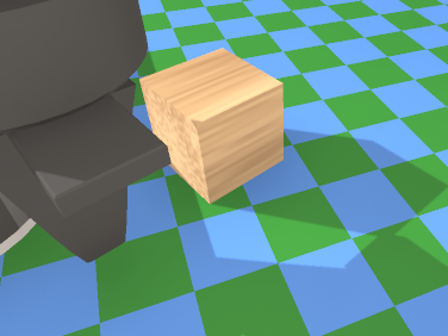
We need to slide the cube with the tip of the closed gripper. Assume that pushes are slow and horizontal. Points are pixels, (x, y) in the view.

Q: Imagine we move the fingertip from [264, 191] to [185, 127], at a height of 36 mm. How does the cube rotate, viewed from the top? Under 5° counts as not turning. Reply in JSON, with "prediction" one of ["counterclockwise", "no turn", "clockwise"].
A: {"prediction": "clockwise"}
